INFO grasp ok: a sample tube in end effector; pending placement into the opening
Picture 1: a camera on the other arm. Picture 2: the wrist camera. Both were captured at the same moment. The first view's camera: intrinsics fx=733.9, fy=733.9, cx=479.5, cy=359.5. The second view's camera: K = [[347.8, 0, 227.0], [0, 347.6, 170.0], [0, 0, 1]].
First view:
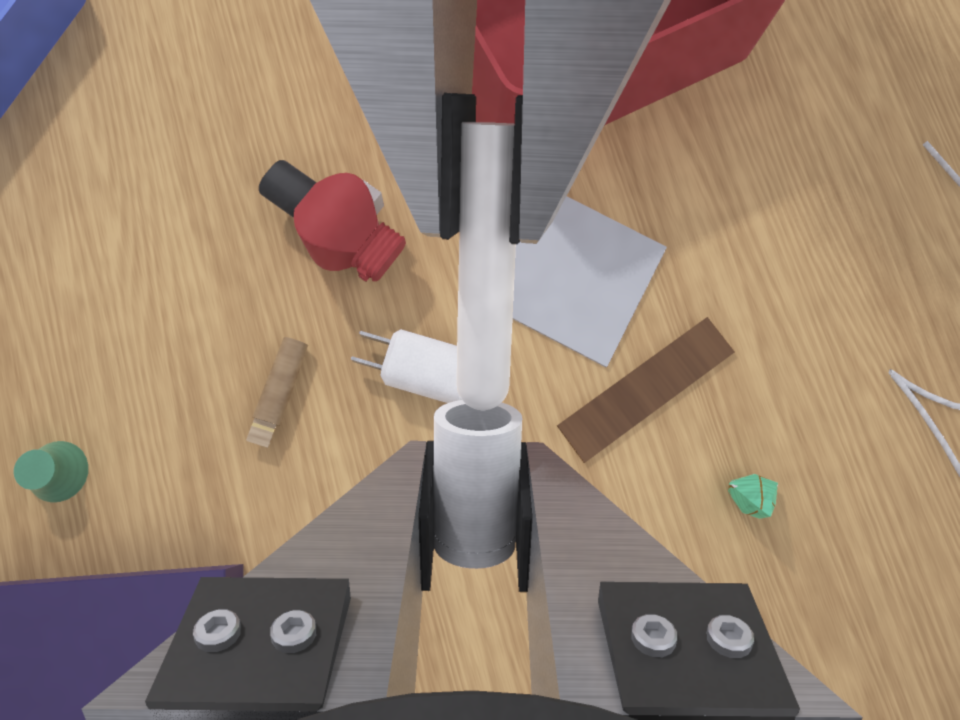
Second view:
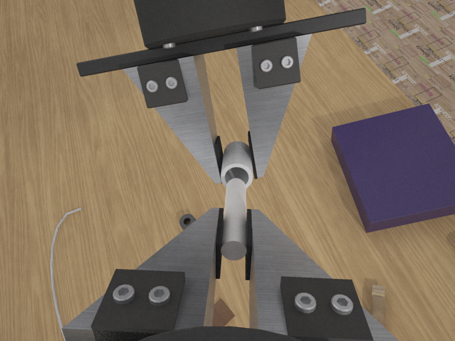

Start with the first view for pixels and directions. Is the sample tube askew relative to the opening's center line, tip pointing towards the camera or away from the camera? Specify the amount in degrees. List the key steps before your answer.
If it were straight, the sample tube would be seen about 66° from end-on
It's seen about 66° from end-on
Its tail end leans 66 - 66 = 0°
Answer: 0°
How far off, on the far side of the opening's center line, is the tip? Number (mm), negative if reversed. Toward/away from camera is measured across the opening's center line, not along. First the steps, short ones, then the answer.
The first view: tip at (482, 407), opening at (478, 416)
The second view: tip at (236, 183), opening at (236, 177)
Let g be the gap along the axis, d the offset away from the first view's camera, and s the offset to the right in the first view
s ≈ 0.6 mm
In the first view it looks 1.5 mm out along the axis: 0.91 g + 0.42 d = 1.5
In the second view it looks 2.4 mm out along the axis: 0.5 g + 0.85 d + 0.16 s = 2.4
Solving: g = 0.5 mm, d = 2.4 mm
Answer: +2.4
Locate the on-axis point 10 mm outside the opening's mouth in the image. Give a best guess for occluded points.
(480, 357)
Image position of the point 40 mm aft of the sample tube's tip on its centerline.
(490, 153)
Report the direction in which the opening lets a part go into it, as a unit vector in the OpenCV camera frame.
[-0.03, 0.94, 0.34]
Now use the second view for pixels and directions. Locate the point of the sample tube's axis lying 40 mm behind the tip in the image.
(234, 242)
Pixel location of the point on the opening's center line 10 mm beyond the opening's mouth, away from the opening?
(236, 189)
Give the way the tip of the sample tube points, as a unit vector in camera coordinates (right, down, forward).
[0.04, -0.48, 0.88]
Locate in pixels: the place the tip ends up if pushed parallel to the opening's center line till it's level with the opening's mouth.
(236, 182)
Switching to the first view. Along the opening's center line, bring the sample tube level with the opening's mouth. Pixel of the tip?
(482, 410)
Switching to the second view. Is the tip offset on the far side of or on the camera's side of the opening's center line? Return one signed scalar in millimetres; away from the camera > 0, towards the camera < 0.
+2.5
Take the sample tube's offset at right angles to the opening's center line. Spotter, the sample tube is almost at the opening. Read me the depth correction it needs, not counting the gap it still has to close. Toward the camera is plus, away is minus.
+2.5 mm
